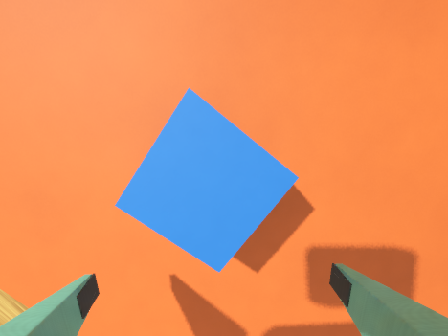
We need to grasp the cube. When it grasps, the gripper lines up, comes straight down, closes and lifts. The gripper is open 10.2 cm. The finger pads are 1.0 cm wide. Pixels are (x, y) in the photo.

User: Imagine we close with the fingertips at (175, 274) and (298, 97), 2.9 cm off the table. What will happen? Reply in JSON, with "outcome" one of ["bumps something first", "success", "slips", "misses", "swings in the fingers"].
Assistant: {"outcome": "success"}
